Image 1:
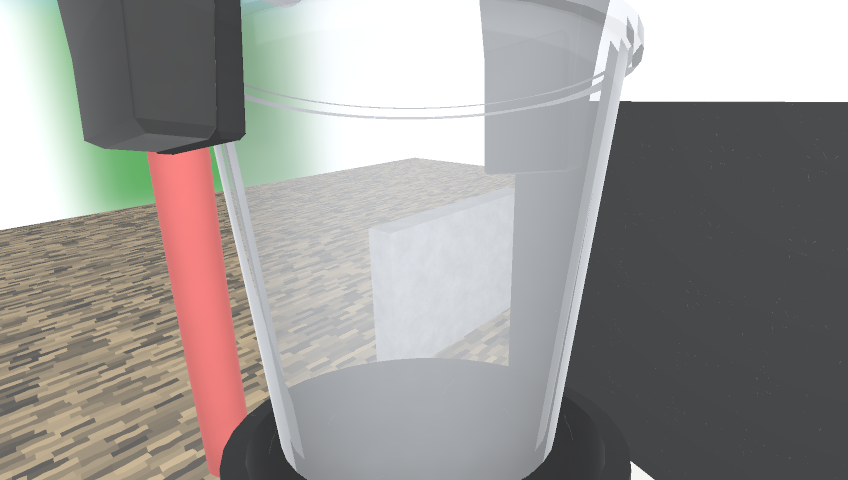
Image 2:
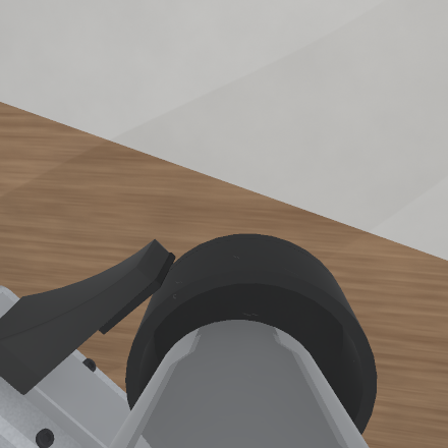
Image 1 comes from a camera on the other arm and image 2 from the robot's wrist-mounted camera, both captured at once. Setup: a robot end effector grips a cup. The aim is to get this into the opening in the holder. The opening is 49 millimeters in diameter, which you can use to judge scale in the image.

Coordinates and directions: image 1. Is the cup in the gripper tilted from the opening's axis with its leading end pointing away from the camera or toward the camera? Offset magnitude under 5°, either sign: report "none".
none
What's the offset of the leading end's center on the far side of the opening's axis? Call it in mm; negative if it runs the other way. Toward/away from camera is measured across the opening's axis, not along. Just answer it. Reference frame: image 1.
-3
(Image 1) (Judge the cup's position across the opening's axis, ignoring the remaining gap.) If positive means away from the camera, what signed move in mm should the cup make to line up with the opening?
+3 mm
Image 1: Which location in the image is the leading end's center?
[418, 418]
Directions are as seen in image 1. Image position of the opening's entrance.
[425, 422]
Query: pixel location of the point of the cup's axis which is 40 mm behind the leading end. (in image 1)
[414, 128]
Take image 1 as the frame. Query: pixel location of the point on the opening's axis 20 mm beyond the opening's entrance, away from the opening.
[424, 287]
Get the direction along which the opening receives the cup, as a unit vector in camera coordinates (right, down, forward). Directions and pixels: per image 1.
[0.01, 1.00, 0.07]
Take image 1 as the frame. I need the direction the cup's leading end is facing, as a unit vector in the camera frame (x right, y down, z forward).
[0.01, 1.00, 0.07]
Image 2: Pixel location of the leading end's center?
[238, 397]
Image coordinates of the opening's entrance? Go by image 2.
[250, 387]
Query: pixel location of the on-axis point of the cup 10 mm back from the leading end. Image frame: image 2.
[238, 431]
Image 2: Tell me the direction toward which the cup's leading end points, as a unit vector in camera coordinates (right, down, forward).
[0.03, -0.22, 0.97]
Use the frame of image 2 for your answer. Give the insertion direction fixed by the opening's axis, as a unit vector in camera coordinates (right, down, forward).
[0.03, -0.22, 0.97]
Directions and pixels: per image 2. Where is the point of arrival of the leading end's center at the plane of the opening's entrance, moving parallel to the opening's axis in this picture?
[238, 391]
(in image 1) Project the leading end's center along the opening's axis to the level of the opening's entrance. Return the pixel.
[418, 431]
